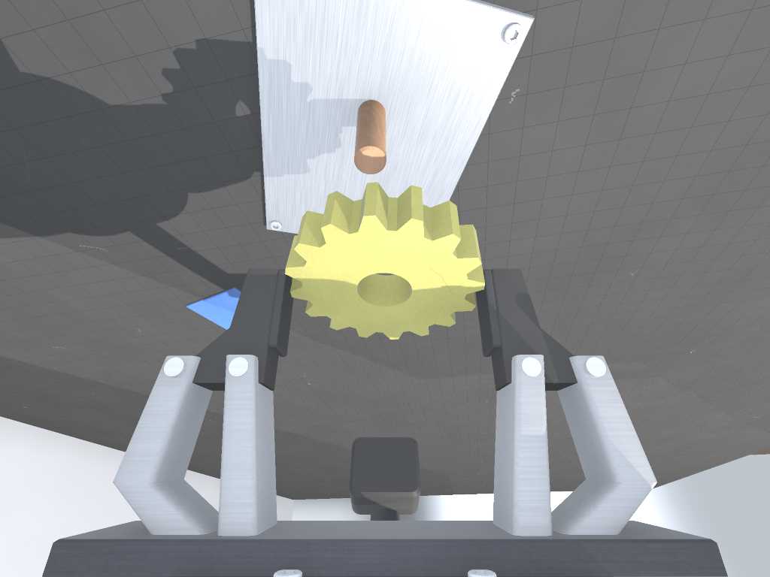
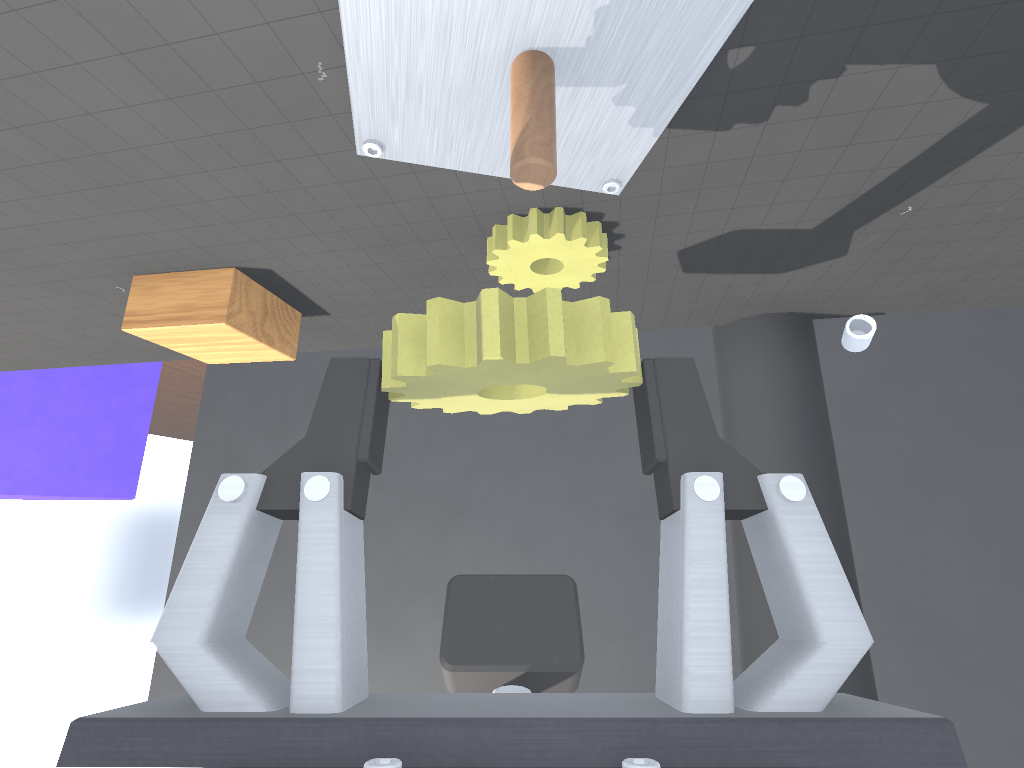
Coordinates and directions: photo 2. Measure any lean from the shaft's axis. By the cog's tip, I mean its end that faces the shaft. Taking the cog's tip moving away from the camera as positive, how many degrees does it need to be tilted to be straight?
2°

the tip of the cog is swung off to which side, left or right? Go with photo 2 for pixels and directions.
left

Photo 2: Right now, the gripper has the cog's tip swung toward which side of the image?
Left

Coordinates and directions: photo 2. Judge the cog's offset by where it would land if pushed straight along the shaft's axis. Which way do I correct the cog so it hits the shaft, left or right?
right

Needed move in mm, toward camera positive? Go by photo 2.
-2.9 mm
